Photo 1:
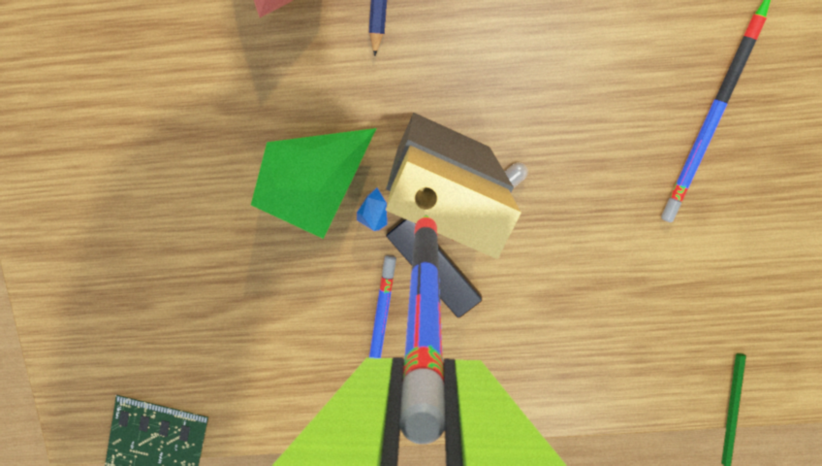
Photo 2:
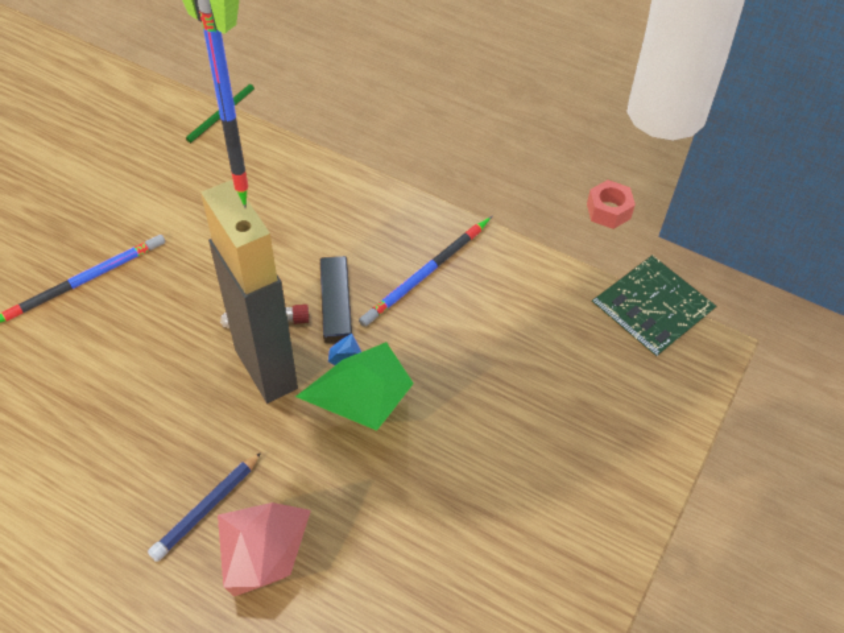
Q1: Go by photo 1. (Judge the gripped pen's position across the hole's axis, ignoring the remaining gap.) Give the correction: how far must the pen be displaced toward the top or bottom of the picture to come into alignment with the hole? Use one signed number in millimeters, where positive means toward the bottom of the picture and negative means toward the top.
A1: -4.0 mm
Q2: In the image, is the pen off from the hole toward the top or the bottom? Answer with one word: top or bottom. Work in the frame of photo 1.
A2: bottom
